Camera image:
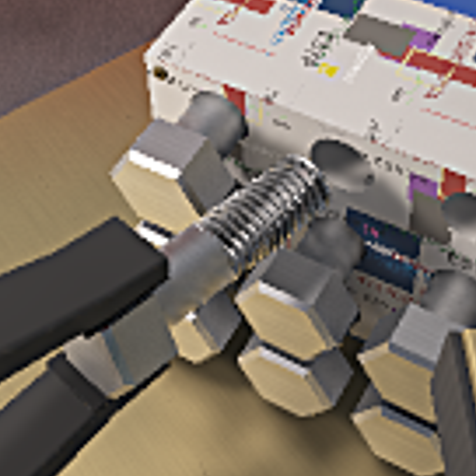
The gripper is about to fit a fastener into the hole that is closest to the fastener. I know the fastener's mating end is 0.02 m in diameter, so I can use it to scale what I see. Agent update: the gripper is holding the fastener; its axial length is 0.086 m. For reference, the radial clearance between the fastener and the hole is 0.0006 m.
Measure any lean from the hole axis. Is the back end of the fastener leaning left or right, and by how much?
Left, 16°

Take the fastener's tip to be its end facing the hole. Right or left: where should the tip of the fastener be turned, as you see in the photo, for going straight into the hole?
left

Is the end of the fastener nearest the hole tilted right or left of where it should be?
right

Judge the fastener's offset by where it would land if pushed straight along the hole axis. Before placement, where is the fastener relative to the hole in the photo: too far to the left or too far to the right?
It's too far to the left.
